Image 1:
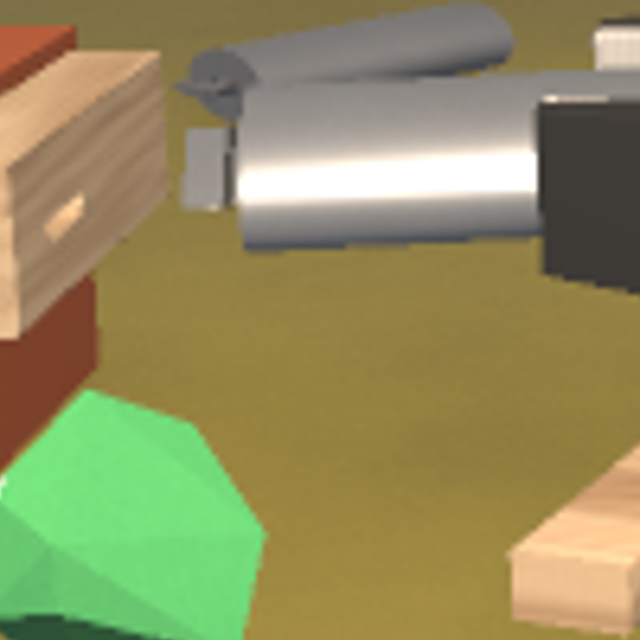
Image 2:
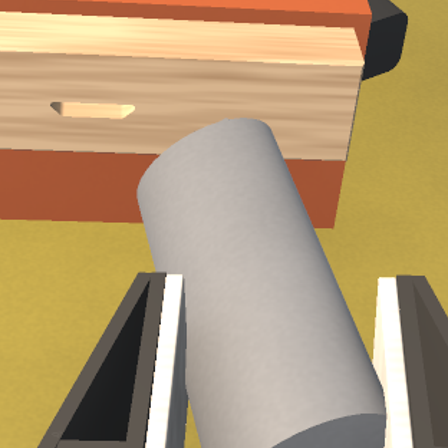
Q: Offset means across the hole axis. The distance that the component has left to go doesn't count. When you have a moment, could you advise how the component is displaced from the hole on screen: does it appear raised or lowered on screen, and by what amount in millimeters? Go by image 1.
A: Raised, 4.4 mm
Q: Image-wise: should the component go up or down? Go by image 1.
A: Down
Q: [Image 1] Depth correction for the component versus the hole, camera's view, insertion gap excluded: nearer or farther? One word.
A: nearer
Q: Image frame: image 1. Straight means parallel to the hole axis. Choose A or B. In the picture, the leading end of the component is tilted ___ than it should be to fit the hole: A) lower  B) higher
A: A
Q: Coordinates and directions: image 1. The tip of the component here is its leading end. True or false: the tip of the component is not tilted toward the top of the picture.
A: True
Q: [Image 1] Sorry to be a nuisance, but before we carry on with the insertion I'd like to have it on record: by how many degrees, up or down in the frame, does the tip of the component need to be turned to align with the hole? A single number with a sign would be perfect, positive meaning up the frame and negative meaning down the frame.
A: +3°
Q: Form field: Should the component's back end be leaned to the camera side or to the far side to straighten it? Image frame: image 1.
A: The back end should be leaned 7° to the camera side.
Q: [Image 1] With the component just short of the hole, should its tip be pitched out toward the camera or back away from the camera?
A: Back away from the camera
